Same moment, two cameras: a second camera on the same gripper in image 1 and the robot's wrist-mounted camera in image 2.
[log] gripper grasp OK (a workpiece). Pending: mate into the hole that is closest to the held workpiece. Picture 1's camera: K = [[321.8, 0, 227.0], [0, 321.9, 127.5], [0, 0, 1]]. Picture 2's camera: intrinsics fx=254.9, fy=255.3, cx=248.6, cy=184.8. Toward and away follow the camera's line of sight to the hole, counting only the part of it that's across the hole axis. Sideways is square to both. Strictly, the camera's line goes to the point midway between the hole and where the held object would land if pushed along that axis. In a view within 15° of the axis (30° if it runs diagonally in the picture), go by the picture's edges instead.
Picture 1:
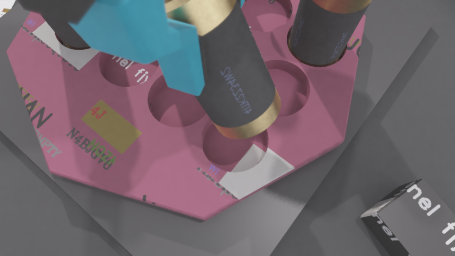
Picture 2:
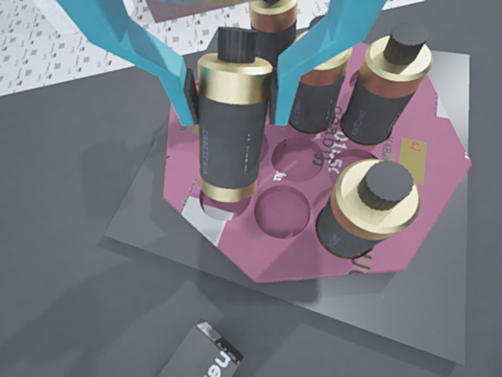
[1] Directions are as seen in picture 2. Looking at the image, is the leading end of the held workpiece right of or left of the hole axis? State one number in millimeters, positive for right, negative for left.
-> 4.3
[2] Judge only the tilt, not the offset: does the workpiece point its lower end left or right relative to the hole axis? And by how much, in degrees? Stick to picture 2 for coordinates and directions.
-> left, 23 deg
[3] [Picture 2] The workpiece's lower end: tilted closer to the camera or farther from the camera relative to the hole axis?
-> closer
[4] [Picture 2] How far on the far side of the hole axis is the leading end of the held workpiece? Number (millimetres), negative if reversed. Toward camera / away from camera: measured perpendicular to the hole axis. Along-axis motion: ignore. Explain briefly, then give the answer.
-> Picture 2: lower end at (228, 186), hole at (225, 194)
Picture 1: lower end at (249, 114), hole at (234, 139)
Let g be the gap along the axis, d the offset away from picture 2's camera, and s the offset to the right in picture 2
s ≈ 4.3 mm
In picture 2 it looks 3.6 mm out along the axis: 0.42 g + 0.91 d - 0.03 s = 3.6
In picture 1 it looks 6.6 mm across the axis (right is positive): -0.99 d - 0.15 s = 6.6
Solving: g = 24.7 mm, d = -7.3 mm
Answer: -7.3
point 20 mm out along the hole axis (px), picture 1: (235, 126)
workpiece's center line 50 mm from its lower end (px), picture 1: (203, 31)
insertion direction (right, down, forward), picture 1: [0.01, 0.35, 0.94]
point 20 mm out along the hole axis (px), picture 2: (218, 183)
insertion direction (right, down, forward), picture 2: [0.11, 0.41, 0.91]
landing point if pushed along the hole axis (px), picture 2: (234, 200)
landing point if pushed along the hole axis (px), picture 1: (246, 130)
